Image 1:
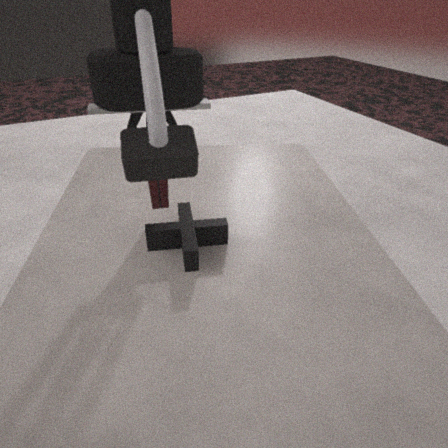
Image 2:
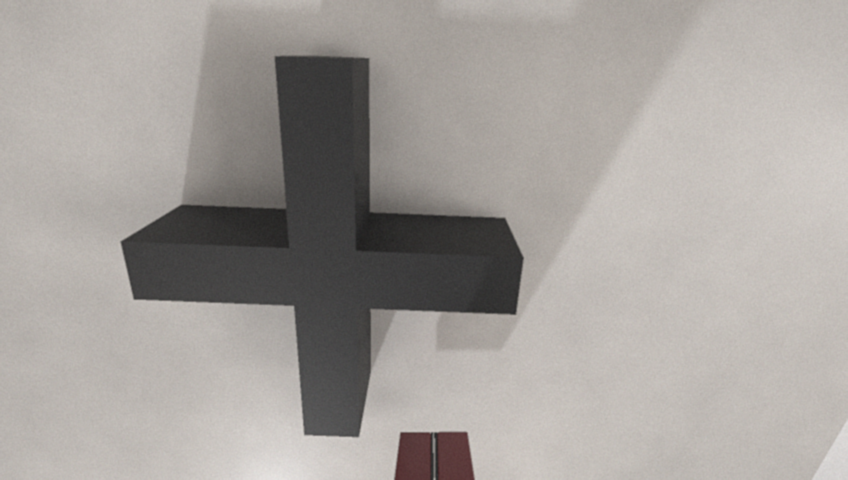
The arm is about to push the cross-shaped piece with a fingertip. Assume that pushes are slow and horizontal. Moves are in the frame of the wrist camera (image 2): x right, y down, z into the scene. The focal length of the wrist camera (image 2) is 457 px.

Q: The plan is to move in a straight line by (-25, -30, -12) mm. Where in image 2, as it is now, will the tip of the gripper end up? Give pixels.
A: (343, 353)

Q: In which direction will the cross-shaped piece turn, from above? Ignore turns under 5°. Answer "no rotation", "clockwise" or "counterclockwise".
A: clockwise
